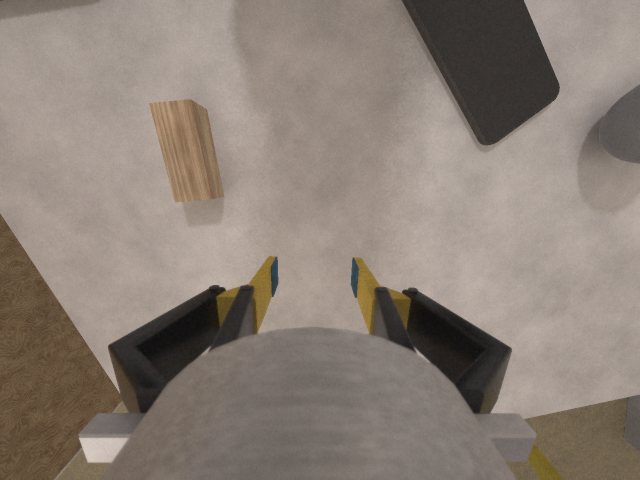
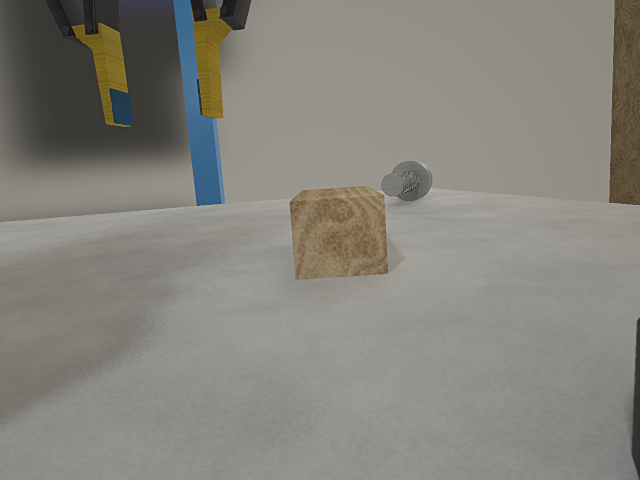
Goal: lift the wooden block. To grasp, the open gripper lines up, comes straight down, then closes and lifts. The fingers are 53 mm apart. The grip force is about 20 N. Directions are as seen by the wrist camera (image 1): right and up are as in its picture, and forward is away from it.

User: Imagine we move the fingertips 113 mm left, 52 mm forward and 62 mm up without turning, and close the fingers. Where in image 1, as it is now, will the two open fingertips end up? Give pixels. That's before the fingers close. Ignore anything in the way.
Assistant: [168, 197] and [225, 198]

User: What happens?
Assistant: It's held firmly, and lifts cleanly.

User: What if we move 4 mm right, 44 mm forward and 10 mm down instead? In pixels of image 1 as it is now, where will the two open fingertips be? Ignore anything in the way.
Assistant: [291, 274] and [349, 275]

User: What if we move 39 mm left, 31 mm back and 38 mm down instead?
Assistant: [200, 341] and [291, 342]

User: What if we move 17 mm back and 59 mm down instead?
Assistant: [273, 364] and [355, 365]

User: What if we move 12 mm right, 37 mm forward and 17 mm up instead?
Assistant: [299, 245] and [359, 246]

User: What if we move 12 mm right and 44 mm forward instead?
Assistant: [300, 263] and [357, 264]

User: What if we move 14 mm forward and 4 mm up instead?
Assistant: [281, 263] and [348, 264]
